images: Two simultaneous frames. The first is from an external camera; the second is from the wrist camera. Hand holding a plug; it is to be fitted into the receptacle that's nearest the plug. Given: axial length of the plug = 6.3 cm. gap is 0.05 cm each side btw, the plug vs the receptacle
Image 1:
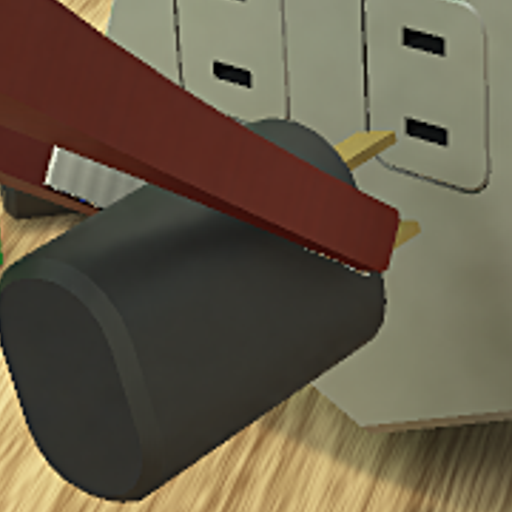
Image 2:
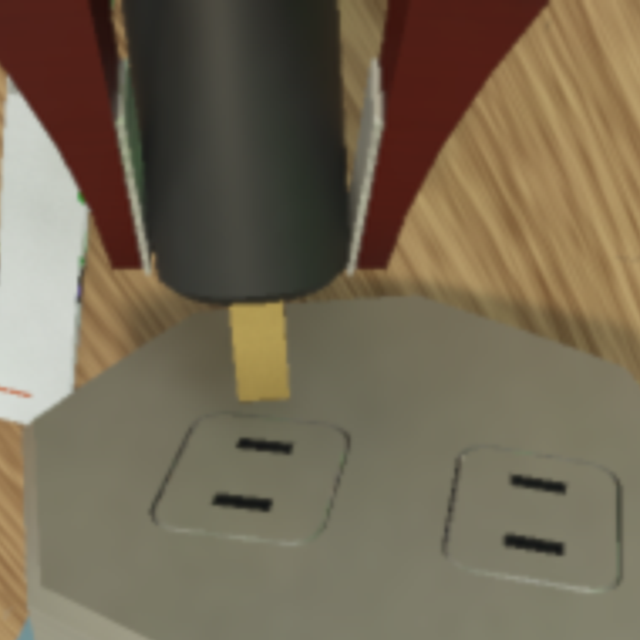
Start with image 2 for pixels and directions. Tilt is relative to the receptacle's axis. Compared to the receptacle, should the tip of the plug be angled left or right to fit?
Left.
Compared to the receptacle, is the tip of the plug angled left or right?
Right.
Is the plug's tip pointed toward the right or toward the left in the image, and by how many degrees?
Toward the right, 3°
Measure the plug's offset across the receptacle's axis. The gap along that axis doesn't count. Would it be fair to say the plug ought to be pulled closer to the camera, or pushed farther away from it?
pulled
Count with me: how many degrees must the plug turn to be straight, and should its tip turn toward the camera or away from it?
4 degrees, away from the camera.
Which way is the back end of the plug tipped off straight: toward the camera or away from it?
The back end is tipped away from the camera.
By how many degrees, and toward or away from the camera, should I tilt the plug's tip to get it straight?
4 degrees, away from the camera.
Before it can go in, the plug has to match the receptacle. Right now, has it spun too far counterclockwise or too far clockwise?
counterclockwise
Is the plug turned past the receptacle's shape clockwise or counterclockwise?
counterclockwise
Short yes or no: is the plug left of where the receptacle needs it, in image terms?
No
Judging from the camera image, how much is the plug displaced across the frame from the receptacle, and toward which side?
1.5 mm toward the right
